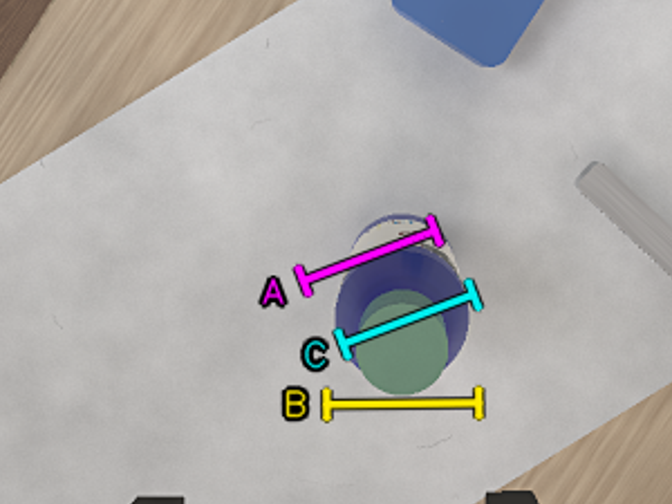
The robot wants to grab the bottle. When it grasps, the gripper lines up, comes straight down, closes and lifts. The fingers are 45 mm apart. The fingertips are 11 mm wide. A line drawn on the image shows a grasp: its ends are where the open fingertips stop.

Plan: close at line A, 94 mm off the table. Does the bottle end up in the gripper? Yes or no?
No
